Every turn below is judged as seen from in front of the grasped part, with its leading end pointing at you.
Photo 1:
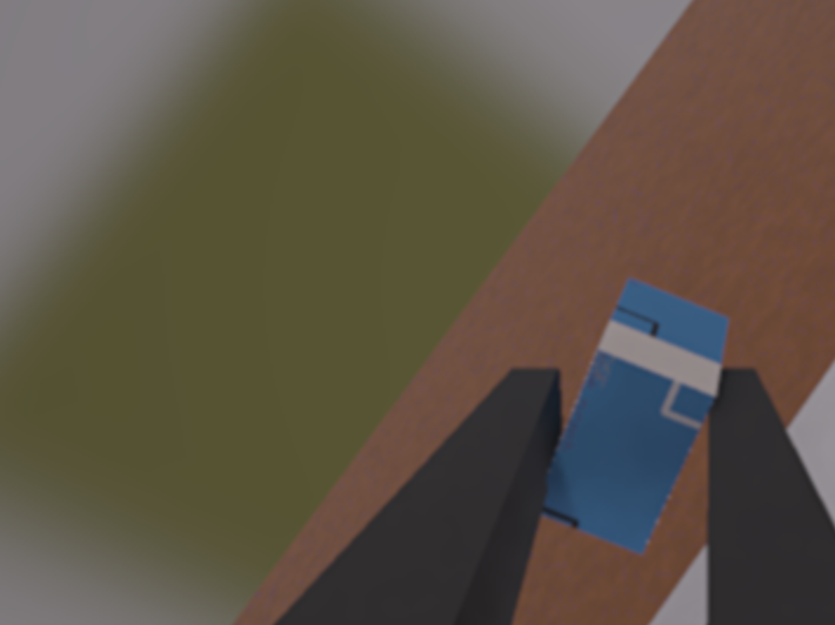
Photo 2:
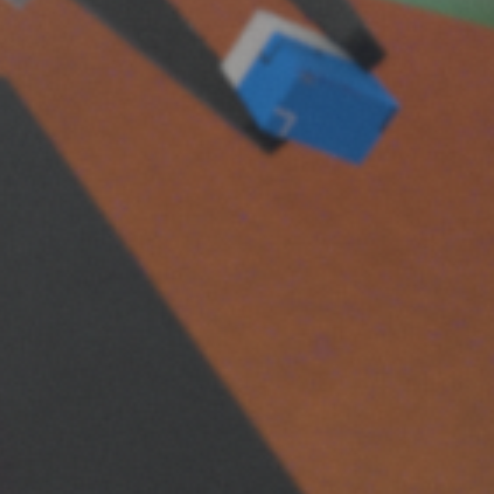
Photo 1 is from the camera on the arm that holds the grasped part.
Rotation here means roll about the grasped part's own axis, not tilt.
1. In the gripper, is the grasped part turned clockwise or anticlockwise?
anticlockwise
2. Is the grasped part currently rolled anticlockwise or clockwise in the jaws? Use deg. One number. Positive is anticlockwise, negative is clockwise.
22
